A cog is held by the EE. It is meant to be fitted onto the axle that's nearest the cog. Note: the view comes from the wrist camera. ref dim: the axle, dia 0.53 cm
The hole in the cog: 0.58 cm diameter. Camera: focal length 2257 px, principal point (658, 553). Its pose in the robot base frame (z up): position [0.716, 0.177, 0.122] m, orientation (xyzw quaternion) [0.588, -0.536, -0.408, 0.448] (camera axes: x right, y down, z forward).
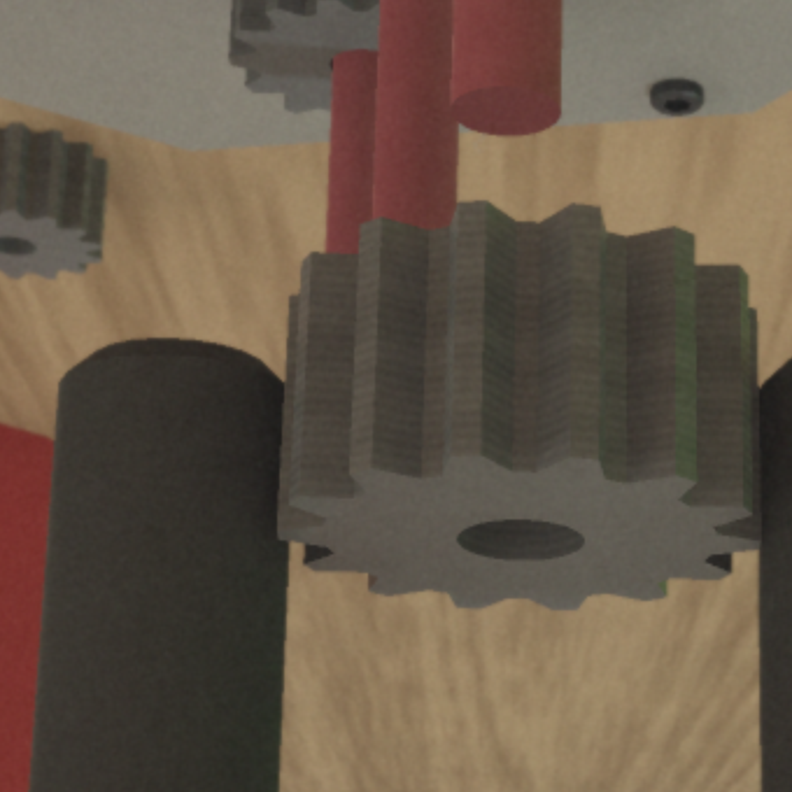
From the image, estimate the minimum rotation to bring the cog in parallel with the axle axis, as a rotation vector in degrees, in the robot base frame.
[0, -3, 0]
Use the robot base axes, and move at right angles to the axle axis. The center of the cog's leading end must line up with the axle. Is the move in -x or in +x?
-x
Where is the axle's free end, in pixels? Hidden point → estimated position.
(505, 111)
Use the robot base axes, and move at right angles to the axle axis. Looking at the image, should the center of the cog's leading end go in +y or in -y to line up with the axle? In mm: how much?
+y, 1.1 mm
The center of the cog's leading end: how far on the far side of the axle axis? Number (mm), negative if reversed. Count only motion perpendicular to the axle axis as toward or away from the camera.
-0.8
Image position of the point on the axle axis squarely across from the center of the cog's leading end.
(501, 313)
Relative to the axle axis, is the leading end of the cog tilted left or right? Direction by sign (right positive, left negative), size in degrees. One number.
0
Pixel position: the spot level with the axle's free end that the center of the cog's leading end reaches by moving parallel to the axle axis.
(528, 105)
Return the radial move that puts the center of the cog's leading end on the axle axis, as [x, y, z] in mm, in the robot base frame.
[-0.8, 1.1, 0.0]
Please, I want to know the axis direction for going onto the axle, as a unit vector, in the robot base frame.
[0.00, 0.00, -1.00]
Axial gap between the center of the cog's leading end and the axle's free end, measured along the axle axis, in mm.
10.4 mm
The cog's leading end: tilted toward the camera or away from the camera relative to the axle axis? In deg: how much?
Away, 3°
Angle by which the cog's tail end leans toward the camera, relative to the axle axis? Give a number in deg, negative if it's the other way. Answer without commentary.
3
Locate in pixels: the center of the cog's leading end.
(524, 307)
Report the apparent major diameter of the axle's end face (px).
110 px
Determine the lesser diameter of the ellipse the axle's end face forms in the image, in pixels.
50 px
